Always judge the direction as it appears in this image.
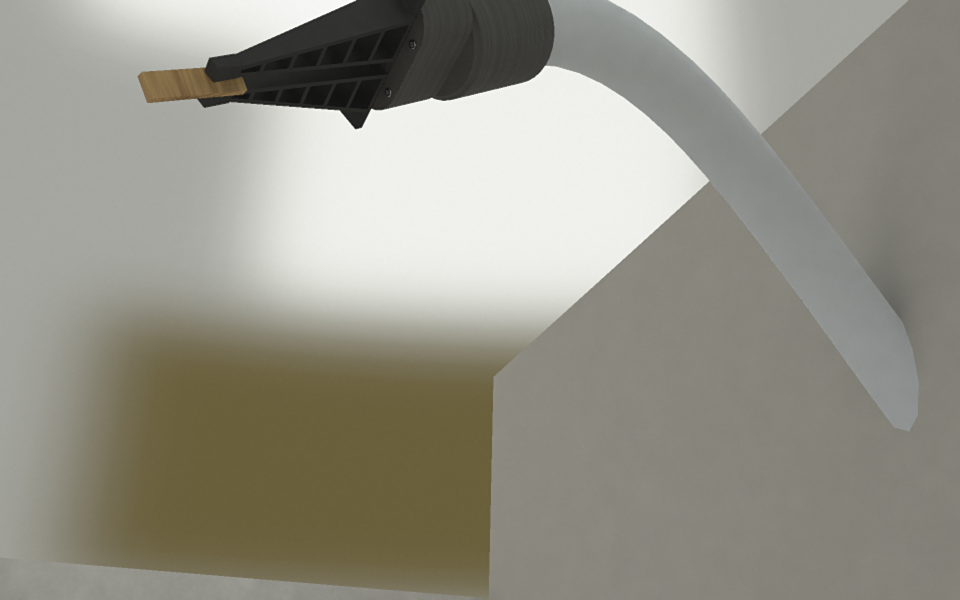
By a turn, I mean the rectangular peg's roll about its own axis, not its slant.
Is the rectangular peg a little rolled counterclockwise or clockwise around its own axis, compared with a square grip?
Clockwise

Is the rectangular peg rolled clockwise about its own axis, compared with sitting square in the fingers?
Yes
